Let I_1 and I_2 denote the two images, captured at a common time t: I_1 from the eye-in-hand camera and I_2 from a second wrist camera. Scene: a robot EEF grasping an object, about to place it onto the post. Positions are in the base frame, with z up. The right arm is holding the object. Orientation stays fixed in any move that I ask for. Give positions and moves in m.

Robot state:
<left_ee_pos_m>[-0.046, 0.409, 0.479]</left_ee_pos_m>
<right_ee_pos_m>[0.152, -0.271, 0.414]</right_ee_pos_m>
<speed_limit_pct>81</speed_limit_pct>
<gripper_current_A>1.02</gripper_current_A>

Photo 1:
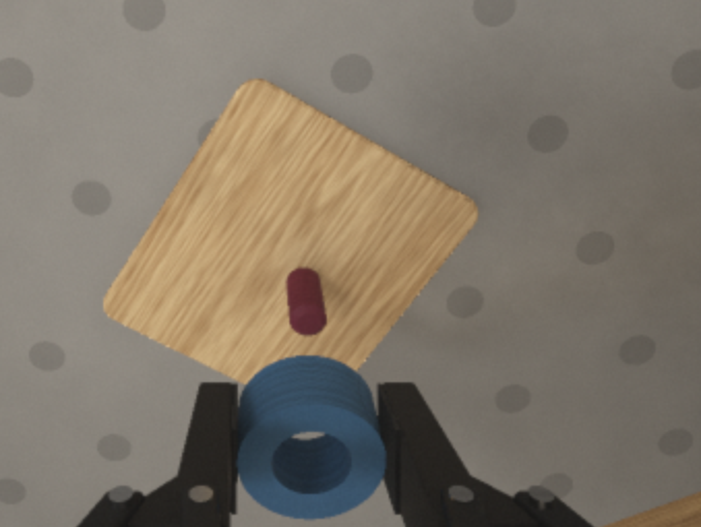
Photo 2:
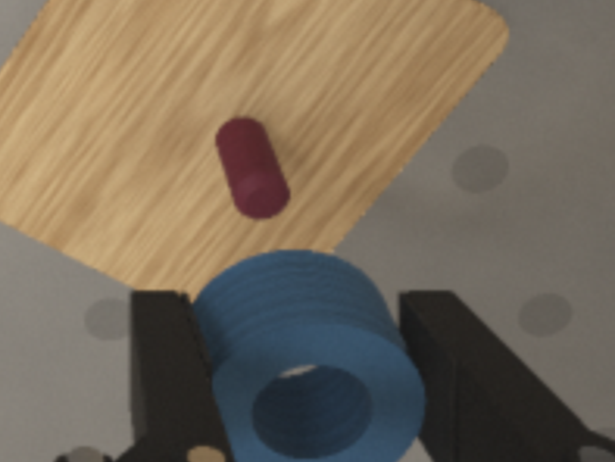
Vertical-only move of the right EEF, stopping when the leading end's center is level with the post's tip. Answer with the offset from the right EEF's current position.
[0.000, 0.000, -0.030]
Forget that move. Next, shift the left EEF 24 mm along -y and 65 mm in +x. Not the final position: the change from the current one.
[0.065, -0.024, 0.000]
